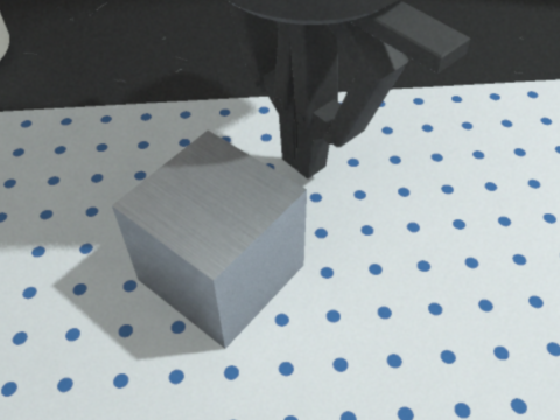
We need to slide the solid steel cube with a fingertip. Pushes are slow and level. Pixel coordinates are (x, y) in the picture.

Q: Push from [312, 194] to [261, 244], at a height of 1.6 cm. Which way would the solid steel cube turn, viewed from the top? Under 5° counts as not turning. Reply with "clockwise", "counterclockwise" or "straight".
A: clockwise
